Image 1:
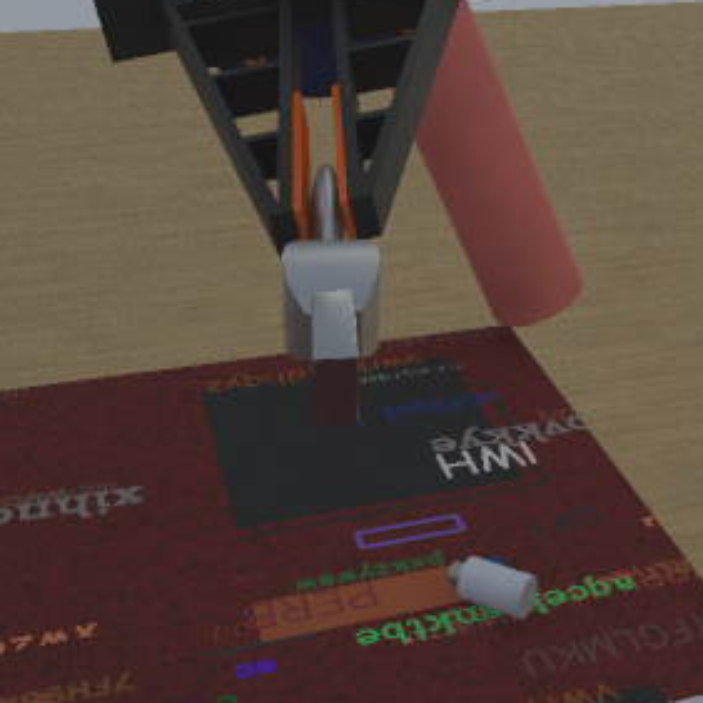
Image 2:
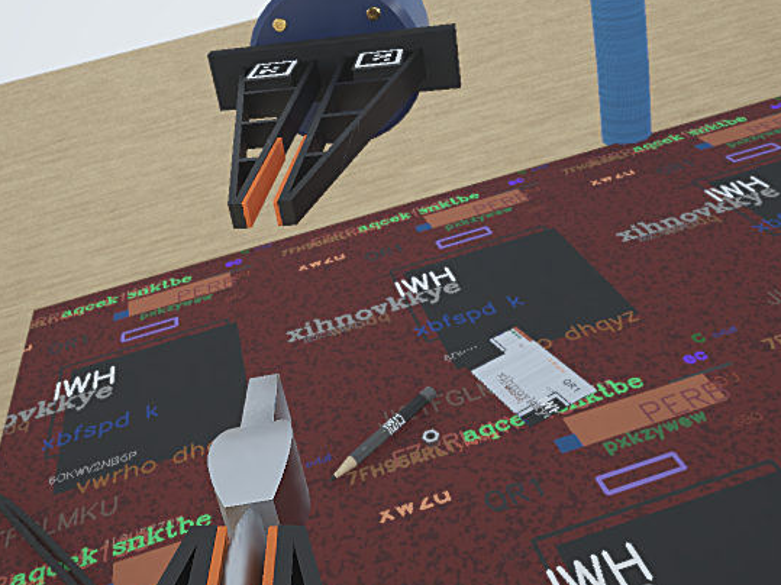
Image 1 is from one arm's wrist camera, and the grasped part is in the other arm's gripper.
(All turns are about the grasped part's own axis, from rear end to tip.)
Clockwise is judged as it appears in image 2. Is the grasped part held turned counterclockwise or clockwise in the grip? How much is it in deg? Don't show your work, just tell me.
Counterclockwise, 12°

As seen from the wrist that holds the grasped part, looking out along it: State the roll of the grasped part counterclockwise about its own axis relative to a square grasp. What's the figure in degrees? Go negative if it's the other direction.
12
